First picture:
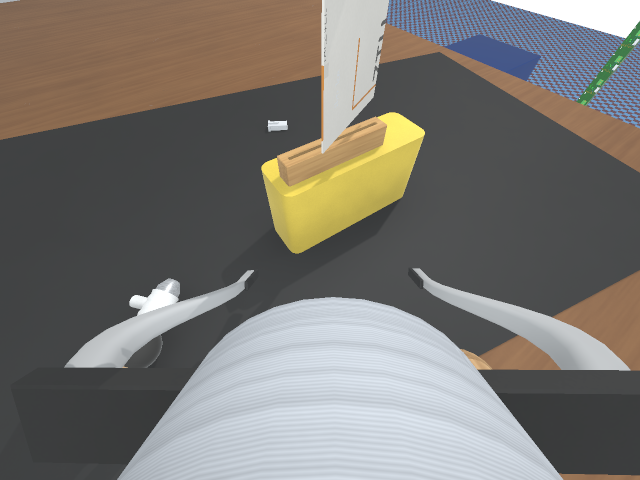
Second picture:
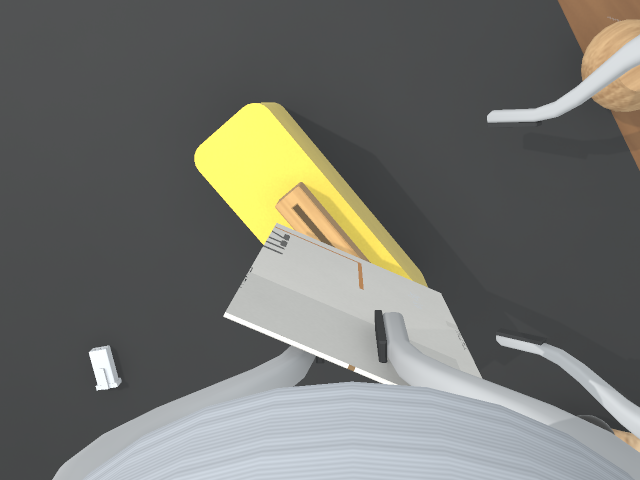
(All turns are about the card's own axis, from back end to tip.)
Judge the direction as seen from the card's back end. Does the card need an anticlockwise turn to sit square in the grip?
Yes
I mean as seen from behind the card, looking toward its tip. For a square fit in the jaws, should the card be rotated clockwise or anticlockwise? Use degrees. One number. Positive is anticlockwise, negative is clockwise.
25
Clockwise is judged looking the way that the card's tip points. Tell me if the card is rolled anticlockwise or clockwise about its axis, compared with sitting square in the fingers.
Clockwise
